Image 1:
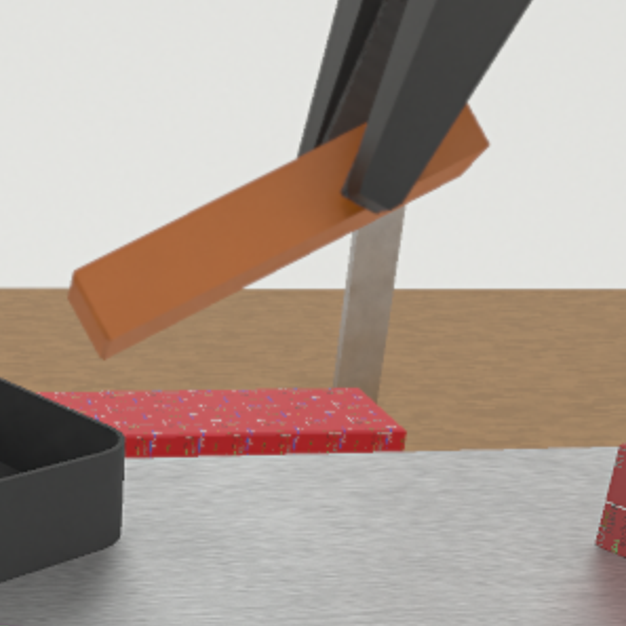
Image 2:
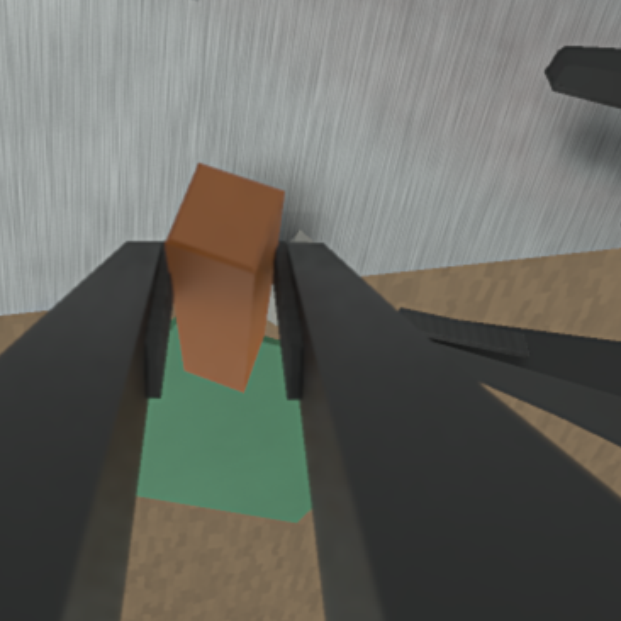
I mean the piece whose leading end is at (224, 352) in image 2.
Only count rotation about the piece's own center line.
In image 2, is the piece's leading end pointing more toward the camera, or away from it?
Away
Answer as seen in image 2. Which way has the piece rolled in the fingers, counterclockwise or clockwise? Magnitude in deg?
Clockwise, 20°
